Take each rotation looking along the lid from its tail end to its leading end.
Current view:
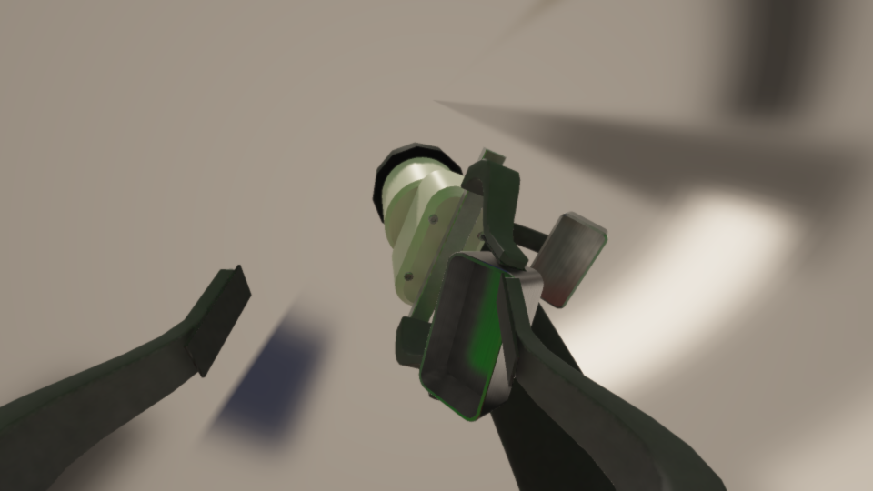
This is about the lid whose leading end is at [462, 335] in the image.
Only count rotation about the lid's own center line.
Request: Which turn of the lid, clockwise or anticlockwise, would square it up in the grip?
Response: Anticlockwise
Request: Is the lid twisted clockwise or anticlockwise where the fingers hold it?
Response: Clockwise
